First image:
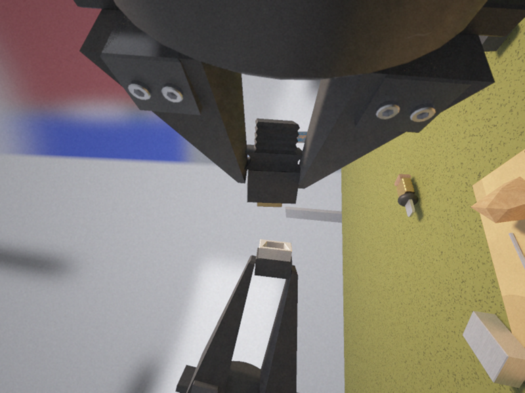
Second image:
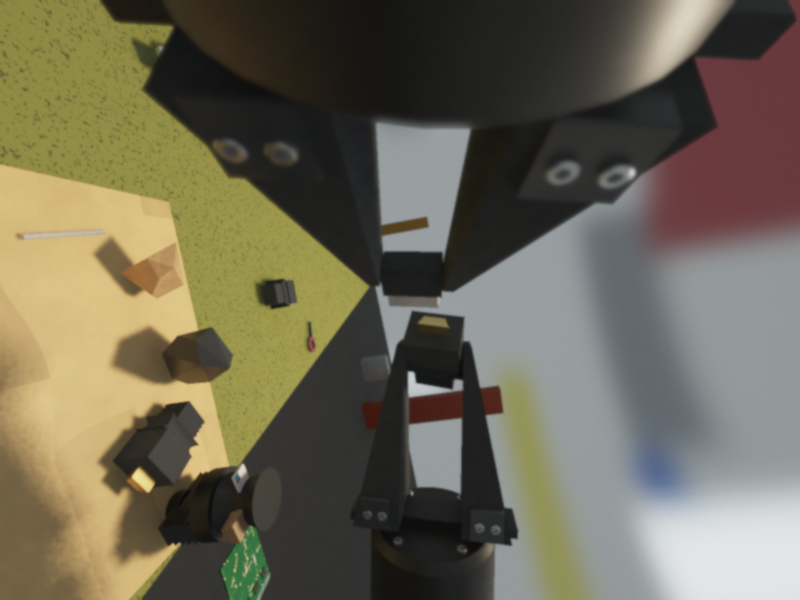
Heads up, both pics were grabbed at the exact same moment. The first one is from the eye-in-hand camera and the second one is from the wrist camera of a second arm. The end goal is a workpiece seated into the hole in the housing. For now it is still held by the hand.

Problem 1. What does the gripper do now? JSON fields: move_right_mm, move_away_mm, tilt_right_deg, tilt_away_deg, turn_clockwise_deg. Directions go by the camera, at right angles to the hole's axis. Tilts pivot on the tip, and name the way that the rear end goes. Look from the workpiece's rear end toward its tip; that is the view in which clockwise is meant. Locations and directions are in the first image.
{"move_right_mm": 8.2, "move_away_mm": -7.7, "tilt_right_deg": 1, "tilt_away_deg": 1, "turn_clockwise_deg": 7}
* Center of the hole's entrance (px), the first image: (275, 245)
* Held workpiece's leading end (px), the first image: (269, 205)
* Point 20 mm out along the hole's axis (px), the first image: (279, 220)
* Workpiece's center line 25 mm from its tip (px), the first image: (272, 170)
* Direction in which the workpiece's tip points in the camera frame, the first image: [-0.07, 0.91, 0.41]
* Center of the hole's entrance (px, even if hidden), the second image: (414, 299)
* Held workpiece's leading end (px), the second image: (433, 321)
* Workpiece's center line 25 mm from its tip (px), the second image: (435, 347)
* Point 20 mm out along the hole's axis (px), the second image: (416, 325)
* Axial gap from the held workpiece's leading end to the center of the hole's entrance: 27 mm
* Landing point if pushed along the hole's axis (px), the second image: (432, 287)
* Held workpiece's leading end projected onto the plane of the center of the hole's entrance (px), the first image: (265, 237)
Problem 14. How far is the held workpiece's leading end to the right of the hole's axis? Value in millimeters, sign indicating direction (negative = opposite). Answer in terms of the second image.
9
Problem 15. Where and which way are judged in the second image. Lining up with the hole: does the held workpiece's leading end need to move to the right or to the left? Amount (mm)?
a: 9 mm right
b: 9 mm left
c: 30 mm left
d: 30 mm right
b
